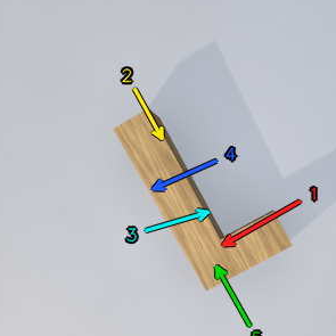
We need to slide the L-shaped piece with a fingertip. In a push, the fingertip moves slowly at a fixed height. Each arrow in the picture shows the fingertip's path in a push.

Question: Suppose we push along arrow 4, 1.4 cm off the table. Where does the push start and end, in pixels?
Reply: From (215, 161) to (153, 188)

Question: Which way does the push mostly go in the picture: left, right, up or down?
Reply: left

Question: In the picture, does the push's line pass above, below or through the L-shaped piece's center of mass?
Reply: Above it

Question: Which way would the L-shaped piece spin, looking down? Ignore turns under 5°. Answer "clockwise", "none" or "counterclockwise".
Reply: counterclockwise
